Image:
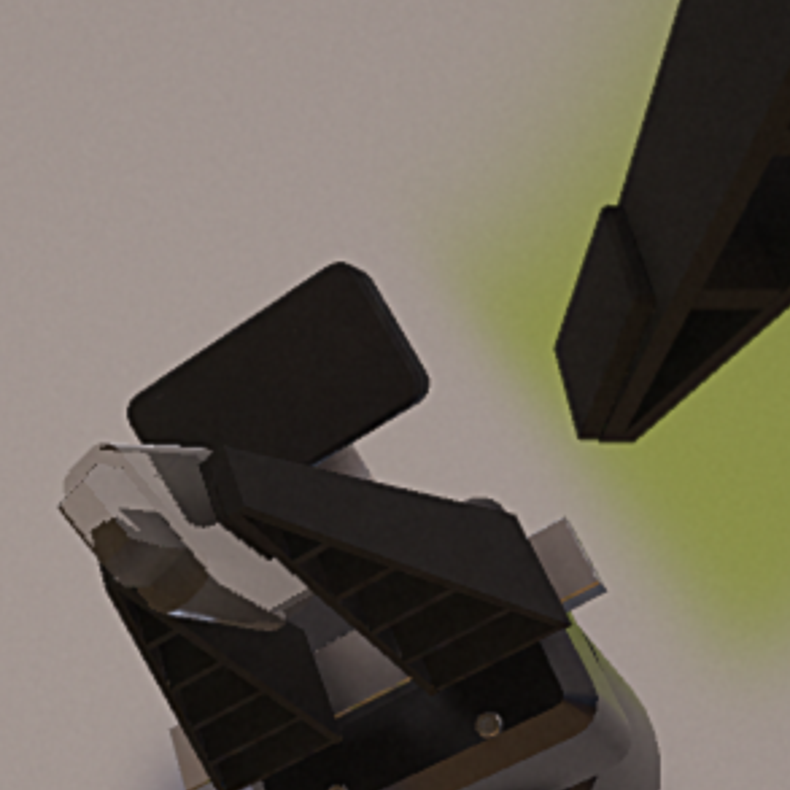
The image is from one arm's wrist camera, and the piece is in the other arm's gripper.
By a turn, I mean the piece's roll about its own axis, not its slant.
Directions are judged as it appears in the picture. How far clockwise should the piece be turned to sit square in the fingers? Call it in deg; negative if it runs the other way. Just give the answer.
13
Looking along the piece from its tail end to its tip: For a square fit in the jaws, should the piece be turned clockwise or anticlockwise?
anticlockwise
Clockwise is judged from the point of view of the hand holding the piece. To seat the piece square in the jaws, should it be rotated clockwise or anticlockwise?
anticlockwise
